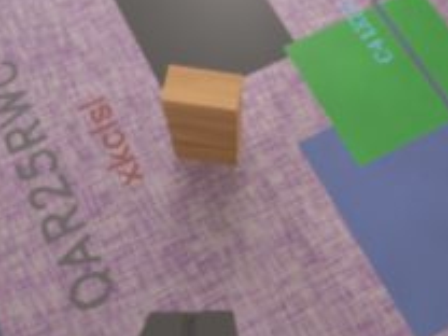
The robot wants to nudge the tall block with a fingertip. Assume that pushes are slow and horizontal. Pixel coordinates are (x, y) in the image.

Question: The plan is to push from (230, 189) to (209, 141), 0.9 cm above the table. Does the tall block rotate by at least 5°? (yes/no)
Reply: yes
